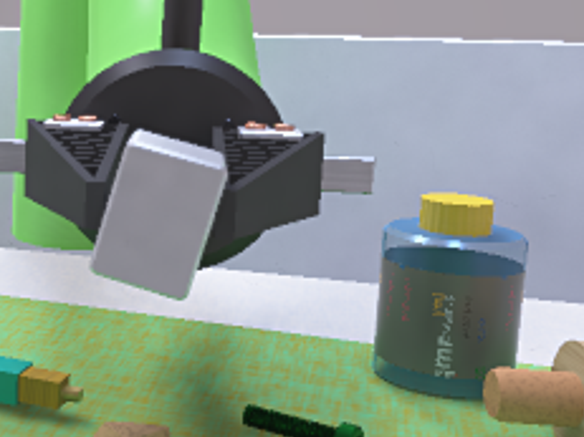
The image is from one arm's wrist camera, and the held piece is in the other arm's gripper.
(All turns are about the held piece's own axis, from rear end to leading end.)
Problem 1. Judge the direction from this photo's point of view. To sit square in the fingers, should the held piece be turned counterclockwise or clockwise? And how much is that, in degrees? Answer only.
Counterclockwise, 14°
